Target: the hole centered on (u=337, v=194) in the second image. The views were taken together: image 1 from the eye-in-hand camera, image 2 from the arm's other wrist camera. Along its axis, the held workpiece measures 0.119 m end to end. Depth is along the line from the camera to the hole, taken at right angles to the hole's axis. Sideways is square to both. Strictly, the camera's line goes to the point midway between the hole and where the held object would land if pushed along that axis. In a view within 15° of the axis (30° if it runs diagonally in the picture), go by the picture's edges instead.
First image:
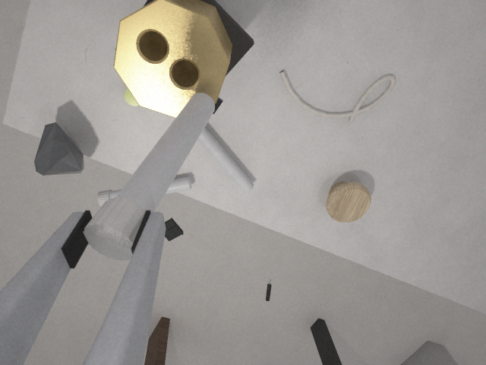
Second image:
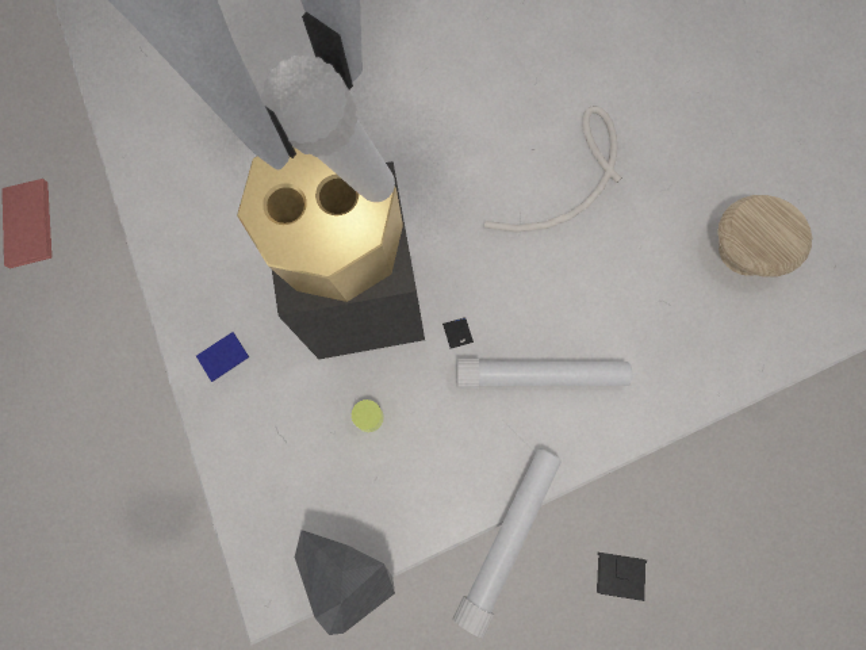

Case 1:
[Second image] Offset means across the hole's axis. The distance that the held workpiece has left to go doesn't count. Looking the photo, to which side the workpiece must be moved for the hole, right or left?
Left

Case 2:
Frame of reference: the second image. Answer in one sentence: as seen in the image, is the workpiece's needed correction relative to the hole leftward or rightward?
Its needed correction is leftward.

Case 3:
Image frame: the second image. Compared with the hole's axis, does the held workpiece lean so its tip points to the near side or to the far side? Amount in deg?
far side, 11°

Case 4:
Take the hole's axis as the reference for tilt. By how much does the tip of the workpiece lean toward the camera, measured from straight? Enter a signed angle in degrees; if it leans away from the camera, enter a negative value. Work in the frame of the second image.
-11°

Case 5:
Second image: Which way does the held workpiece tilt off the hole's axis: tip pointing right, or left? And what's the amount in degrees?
right, 7°
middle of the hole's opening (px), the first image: (184, 74)
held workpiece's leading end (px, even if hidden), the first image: (203, 104)
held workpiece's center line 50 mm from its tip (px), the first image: (175, 145)
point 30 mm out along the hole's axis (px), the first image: (177, 89)
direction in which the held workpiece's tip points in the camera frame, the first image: [0.21, -0.63, 0.75]
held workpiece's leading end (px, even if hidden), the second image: (376, 183)
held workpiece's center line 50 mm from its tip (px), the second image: (356, 160)
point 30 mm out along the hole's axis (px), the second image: (325, 168)
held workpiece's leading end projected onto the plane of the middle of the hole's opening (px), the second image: (379, 194)
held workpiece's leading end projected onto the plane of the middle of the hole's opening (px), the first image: (204, 97)

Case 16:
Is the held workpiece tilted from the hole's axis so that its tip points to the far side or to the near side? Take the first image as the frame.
near side

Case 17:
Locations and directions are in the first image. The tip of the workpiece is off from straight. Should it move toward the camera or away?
away

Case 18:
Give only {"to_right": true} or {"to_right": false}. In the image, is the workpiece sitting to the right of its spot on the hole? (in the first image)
{"to_right": true}

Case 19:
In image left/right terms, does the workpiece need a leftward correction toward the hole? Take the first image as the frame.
Yes
